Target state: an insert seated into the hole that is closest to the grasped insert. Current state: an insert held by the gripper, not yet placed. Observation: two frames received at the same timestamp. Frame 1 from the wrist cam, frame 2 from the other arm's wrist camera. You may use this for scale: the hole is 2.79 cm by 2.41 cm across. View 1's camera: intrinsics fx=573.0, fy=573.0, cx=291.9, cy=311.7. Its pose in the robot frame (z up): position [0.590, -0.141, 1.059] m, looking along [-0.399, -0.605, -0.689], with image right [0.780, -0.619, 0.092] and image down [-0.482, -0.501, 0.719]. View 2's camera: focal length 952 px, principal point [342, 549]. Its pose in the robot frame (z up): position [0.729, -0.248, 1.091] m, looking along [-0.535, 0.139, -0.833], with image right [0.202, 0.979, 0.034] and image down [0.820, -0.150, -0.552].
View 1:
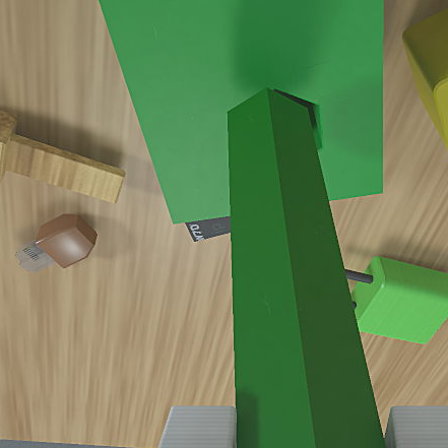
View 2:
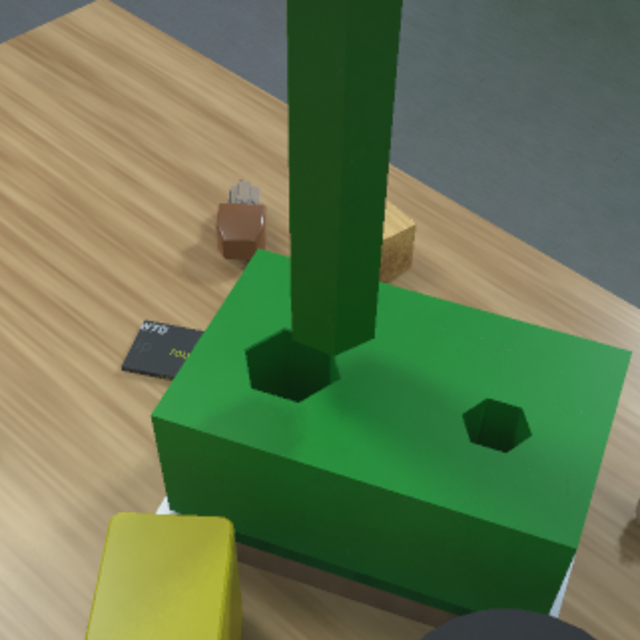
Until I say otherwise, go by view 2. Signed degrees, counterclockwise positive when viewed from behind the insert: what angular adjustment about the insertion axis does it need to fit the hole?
+6

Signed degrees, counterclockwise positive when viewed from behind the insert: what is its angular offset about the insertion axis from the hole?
-6
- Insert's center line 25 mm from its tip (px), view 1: [274, 179]
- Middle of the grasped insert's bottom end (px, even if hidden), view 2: [332, 325]
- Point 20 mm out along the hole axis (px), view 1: [287, 169]
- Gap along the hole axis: 15 mm
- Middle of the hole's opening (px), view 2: [291, 364]
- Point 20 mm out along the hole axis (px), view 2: [290, 309]
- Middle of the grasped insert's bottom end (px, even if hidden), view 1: [268, 129]
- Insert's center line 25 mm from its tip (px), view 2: [334, 248]
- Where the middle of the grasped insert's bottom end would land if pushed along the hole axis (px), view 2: [330, 365]
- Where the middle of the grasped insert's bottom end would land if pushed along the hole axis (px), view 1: [264, 104]
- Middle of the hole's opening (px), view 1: [281, 133]
